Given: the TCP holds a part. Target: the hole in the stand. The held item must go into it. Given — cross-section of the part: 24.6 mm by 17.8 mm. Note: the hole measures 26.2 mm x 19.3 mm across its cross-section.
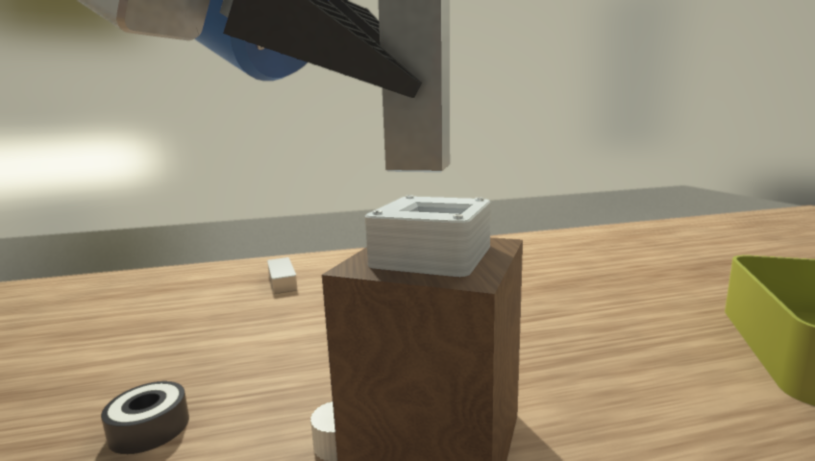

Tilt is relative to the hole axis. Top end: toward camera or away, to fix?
away
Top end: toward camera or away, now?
toward
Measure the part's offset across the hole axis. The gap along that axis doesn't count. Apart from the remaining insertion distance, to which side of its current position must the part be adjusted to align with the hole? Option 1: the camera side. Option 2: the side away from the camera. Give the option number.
2
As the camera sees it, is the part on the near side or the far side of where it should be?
the near side
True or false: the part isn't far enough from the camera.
True
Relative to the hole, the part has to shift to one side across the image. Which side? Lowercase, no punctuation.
right
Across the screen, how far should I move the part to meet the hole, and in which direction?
7.9 mm to the right
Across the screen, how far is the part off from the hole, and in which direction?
7.9 mm to the left
